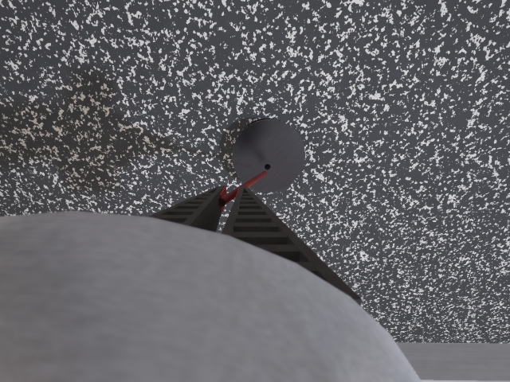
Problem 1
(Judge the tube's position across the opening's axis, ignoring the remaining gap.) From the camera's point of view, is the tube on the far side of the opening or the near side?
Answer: The near side
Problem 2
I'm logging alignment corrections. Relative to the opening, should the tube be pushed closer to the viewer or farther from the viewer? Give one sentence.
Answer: It should be pushed farther from the viewer.
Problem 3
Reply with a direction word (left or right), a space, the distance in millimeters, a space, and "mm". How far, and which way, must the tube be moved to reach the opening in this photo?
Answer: right 4 mm
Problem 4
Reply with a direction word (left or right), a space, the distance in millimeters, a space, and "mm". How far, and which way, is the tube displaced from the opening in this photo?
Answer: left 4 mm
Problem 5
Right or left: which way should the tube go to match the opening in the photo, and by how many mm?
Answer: Right, 4 mm
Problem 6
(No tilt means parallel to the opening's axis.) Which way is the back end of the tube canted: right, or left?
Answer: It's canted left.
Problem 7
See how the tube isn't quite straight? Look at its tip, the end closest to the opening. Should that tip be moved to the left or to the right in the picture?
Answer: Left
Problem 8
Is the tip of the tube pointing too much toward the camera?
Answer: No
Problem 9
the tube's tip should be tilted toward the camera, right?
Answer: yes
